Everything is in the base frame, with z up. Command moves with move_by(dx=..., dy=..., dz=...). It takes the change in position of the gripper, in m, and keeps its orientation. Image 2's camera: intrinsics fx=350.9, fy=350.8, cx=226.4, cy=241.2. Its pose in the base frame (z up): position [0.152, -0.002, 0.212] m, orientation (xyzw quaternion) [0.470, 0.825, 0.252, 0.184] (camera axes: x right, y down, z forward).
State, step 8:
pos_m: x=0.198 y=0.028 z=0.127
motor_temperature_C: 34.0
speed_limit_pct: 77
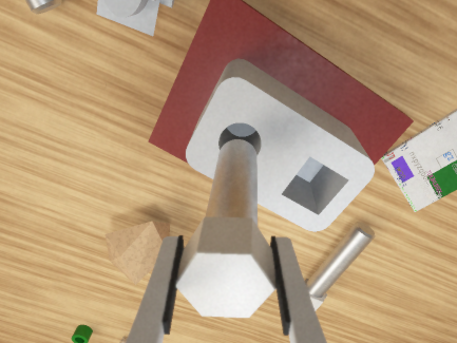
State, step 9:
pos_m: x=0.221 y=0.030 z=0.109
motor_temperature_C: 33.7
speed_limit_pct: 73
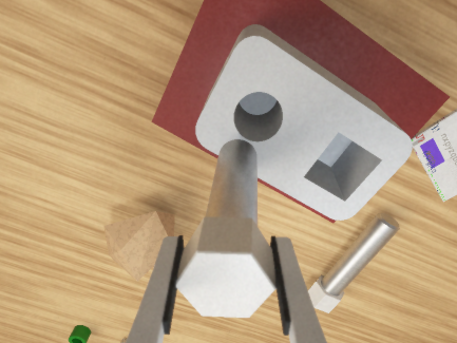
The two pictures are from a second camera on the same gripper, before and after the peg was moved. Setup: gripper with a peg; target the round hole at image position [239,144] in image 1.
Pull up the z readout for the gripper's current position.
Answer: 0.109
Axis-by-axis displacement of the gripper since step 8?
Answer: x=0.023 y=0.002 z=-0.018
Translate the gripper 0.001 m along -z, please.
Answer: move_by(dx=0.000, dy=0.000, dz=-0.001)
